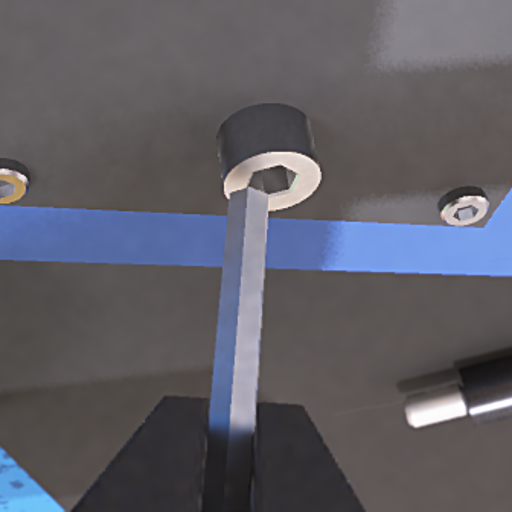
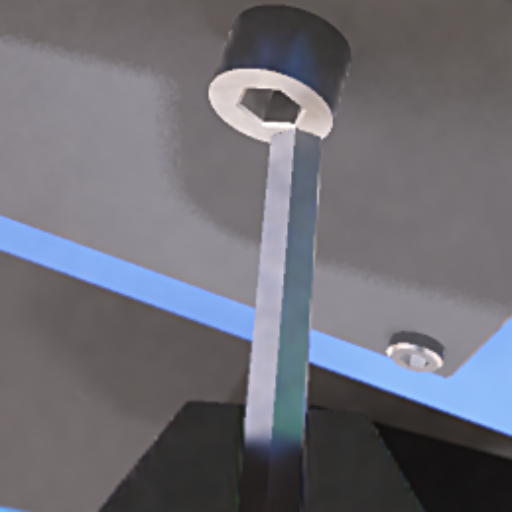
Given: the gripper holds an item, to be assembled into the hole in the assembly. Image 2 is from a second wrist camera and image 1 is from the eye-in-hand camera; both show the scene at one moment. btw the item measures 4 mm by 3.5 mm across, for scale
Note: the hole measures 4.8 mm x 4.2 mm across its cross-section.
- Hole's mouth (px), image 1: (272, 182)
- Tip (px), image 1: (249, 197)
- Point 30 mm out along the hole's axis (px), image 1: (330, 502)
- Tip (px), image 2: (296, 141)
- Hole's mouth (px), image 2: (270, 108)
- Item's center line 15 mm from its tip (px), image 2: (281, 337)
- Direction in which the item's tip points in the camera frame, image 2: [0.04, -0.75, 0.66]
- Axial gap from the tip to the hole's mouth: 2 mm
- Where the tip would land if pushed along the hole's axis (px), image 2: (303, 120)
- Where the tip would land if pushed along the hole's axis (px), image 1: (246, 181)
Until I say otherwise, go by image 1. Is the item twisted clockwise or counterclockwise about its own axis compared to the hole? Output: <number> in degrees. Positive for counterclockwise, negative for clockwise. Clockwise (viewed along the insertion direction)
18
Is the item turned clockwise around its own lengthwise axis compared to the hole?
No
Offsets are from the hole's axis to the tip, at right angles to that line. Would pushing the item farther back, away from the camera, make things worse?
No
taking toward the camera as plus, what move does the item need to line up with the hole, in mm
-1 mm
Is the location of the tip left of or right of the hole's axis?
Left
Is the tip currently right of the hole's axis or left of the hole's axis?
Left
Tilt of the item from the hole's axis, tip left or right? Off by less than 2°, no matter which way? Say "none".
Right
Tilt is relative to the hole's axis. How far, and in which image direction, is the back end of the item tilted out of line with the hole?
11° to the left
